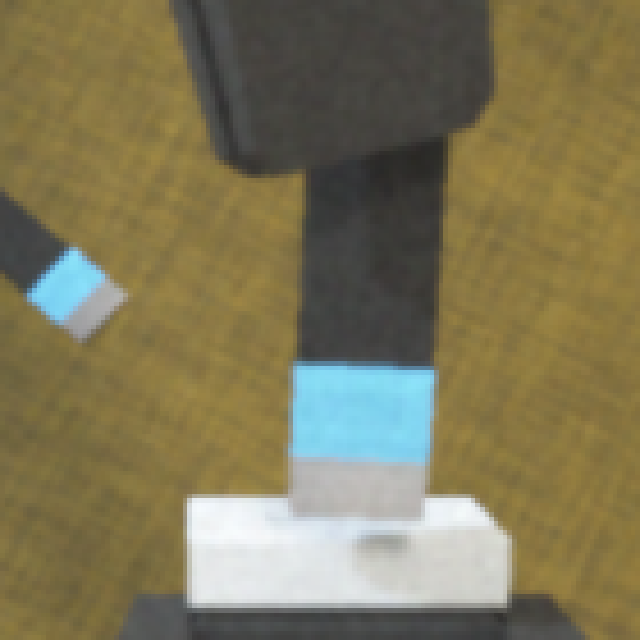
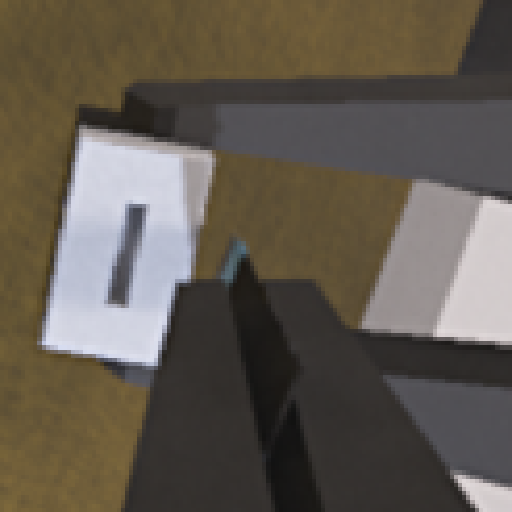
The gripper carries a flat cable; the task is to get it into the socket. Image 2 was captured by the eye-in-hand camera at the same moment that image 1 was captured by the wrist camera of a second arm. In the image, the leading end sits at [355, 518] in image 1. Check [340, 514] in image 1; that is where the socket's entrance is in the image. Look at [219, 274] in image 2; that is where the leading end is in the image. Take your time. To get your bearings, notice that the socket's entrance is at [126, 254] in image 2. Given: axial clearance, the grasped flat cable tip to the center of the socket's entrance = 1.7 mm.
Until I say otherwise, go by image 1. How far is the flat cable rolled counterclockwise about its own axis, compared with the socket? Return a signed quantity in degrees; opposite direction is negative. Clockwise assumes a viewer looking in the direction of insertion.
-10
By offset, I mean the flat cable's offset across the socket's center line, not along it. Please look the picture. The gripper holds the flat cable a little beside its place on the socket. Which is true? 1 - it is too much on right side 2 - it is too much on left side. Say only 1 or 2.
1
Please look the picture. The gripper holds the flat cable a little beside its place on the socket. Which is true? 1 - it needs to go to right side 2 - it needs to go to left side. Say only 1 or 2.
2
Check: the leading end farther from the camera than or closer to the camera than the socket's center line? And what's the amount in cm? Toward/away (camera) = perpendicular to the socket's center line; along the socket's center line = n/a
0.92 cm closer
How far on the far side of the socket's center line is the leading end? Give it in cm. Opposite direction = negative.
-0.92
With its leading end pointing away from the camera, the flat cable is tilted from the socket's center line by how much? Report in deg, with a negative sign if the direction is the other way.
-2
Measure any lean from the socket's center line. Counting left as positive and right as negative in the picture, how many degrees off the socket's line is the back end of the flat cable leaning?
-2°
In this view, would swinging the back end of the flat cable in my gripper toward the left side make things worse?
No
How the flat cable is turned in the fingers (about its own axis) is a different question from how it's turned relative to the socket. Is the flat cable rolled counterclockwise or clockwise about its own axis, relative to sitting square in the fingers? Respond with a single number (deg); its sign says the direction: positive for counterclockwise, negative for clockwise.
-21
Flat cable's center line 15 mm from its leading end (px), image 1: [369, 289]
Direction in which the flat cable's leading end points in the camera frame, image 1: [-0.03, 0.98, 0.20]
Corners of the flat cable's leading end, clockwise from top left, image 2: [232, 231], [238, 233], [205, 317], [199, 315]
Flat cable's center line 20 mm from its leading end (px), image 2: [237, 324]
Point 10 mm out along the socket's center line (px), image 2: [129, 279]
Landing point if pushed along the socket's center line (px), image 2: [217, 270]
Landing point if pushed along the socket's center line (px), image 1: [354, 542]
